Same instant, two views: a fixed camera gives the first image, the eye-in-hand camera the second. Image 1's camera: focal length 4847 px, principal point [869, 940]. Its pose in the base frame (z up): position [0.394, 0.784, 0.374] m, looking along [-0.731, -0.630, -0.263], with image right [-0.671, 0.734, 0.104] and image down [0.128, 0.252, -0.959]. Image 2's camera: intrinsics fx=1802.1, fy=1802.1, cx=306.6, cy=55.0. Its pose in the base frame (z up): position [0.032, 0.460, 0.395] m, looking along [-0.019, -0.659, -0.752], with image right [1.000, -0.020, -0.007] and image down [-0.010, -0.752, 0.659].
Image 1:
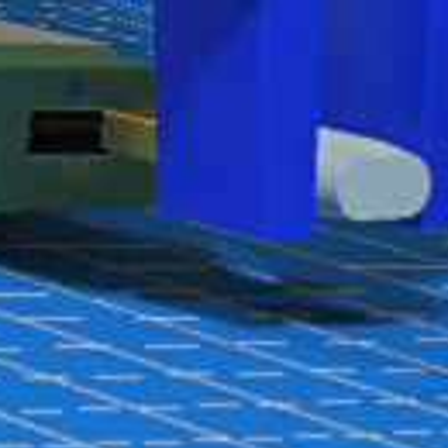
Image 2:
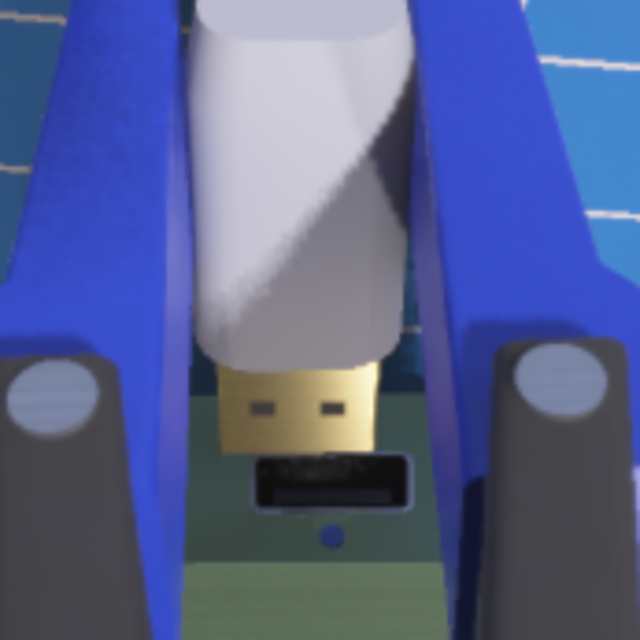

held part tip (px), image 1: [142, 127]
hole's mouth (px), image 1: [71, 132]
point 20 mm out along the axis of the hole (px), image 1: [182, 158]
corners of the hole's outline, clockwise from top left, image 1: [29, 110], [115, 110], [112, 154], [27, 155]
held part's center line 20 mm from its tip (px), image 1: [251, 154]
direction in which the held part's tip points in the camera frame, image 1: [-0.71, -0.26, 0.65]
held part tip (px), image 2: [296, 431]
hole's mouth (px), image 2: [332, 482]
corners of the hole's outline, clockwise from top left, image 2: [256, 456], [407, 455], [409, 508], [254, 509]
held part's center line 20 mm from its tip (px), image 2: [298, 257]
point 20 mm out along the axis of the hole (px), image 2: [329, 324]
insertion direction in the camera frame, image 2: [0.02, 0.75, 0.66]
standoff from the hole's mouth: 9 mm
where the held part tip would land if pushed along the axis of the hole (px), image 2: [299, 502]
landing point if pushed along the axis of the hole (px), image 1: [90, 116]
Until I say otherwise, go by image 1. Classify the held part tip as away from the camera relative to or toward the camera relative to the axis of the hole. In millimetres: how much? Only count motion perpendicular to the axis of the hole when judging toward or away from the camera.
away, 2 mm
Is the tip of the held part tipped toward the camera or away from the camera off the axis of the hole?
away
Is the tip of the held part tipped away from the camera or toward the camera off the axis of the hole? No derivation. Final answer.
away
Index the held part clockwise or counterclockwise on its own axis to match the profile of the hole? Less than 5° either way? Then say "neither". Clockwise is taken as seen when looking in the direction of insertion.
neither
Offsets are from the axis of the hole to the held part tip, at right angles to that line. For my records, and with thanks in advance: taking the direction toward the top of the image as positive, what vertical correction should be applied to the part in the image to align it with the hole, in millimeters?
-2 mm
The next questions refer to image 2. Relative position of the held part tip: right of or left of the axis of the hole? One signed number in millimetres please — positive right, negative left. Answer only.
-3
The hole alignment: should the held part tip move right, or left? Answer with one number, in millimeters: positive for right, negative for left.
+3
